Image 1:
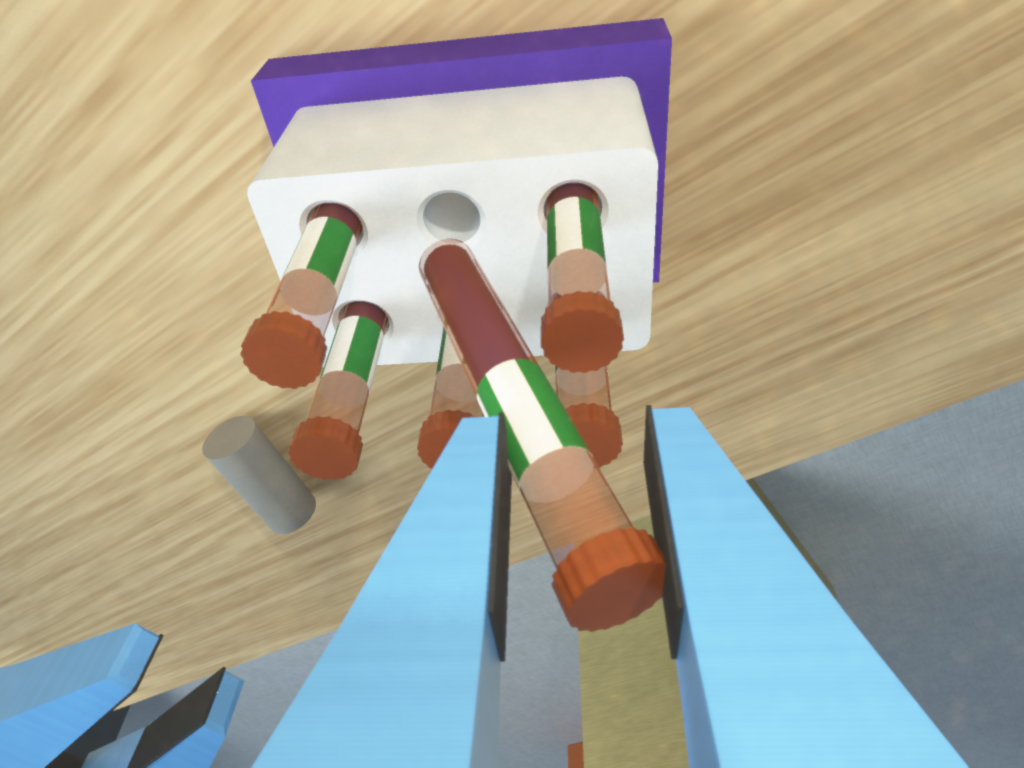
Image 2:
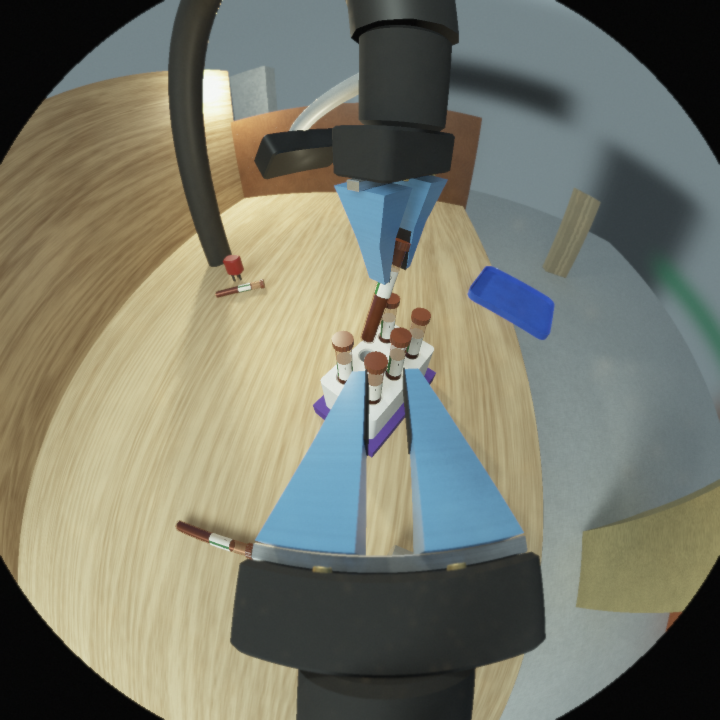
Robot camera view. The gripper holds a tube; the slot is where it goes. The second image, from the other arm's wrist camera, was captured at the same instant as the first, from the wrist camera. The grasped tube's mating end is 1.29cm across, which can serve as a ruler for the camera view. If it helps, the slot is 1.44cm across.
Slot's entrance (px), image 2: [367, 355]
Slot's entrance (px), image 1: [451, 221]
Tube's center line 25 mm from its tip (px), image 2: [375, 315]
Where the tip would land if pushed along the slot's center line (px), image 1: [453, 216]

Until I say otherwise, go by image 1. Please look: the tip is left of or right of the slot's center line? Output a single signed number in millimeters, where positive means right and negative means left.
0.2
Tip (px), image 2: [367, 340]
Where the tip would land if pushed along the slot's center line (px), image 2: [366, 354]

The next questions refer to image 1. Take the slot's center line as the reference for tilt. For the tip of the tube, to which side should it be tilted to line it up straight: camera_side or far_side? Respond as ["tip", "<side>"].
["tip", "camera_side"]

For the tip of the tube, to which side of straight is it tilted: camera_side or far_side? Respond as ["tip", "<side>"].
["tip", "far_side"]
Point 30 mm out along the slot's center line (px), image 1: [438, 292]
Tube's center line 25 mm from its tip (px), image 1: [478, 326]
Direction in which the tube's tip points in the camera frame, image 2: [-0.26, 0.77, 0.59]
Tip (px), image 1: [445, 261]
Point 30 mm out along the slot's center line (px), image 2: [368, 333]
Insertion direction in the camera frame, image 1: [0.03, -0.69, 0.73]
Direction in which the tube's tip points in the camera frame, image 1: [-0.33, -0.64, 0.69]
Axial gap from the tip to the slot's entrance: 20.2 mm

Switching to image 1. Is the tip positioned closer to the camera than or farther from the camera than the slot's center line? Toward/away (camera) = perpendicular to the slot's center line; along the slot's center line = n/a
Closer

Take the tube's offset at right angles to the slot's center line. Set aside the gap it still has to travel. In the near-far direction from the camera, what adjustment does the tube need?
Move it farther from the camera.
